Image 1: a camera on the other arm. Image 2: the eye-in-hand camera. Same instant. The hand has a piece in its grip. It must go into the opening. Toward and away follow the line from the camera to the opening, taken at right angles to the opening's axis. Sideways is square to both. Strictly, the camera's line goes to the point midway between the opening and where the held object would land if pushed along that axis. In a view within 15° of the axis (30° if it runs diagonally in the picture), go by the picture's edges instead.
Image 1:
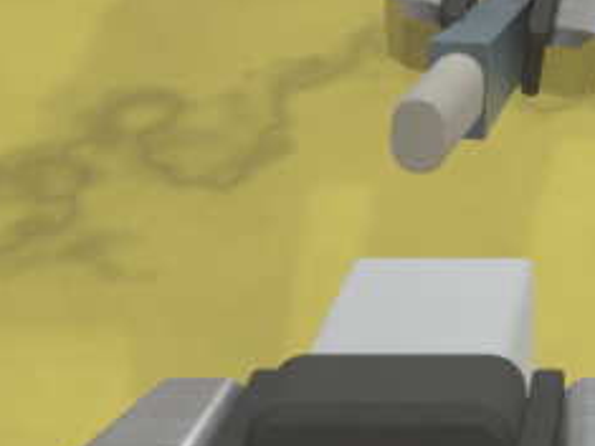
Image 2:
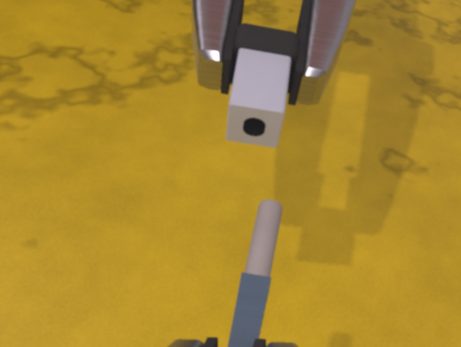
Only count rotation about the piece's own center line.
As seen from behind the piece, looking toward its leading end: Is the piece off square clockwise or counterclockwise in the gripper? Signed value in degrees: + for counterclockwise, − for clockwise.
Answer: -8
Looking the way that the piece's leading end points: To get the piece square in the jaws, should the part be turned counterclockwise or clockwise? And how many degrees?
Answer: Counterclockwise, 8°
